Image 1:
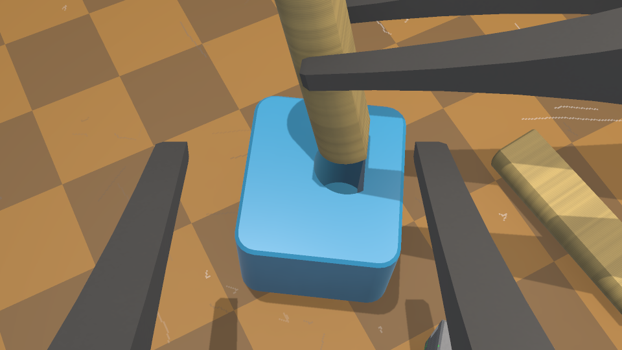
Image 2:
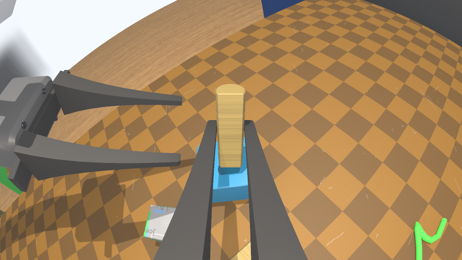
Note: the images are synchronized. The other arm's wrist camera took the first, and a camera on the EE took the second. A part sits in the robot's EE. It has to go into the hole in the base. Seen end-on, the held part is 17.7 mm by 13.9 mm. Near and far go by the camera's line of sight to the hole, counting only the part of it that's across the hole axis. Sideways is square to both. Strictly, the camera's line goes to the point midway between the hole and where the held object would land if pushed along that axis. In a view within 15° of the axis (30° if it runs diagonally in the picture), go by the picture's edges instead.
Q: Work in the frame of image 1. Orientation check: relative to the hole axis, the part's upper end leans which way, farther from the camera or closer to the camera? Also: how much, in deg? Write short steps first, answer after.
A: Tip at (350, 141)
30 mm back along its center line: (329, 53)
If it were straight, that would be at (360, 76)
The difference has a component of 22.4 px farther from the camera
At about 3.47 px/mm, that's 22.4 / 3.47 = 6.5 mm
Its upper end leans asin(6.5 / 30) = 13° that way, so its tip points closer to the camera
Answer: 13° farther
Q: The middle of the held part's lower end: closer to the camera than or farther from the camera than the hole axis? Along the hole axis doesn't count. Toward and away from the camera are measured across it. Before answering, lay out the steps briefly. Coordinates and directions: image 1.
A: Image 1: tip at (350, 141), hole at (346, 165)
Image 2: tip at (230, 163), hole at (229, 167)
Let g be the gap along the axis, d the offset away from image 1's camera, and s the offset to the right in image 1
s ≈ 0.1 mm
In image 1 it looks 6.4 mm out along the axis: 0.48 g + 0.88 d = 6.4
In image 2 it looks 2.7 mm out along the axis: 0.51 g - 0.39 d - 0.77 s = 2.7
Solving: g = 7.8 mm, d = 3.0 mm
Answer: Farther
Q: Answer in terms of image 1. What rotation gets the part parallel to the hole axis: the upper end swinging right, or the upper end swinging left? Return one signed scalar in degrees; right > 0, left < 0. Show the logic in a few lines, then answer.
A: Tip at (350, 141)
30 mm back along its center line: (329, 53)
If it were straight, that would be at (360, 76)
The difference has a component of 35.5 px left
At about 4.26 px/mm, that's 35.5 / 4.26 = 8.3 mm
Its upper end leans asin(8.3 / 30) = 16° that way, so its tip points right
Answer: 16
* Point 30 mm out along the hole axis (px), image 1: (355, 106)
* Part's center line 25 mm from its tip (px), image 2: (230, 136)
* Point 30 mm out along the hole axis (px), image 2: (218, 147)
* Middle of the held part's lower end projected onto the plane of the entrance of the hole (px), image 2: (232, 167)
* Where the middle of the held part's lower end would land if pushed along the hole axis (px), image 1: (348, 155)
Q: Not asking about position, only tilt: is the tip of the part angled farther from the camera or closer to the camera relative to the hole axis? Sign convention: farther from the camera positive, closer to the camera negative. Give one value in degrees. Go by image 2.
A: -9
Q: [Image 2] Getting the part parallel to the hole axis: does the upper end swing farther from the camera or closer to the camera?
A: Closer
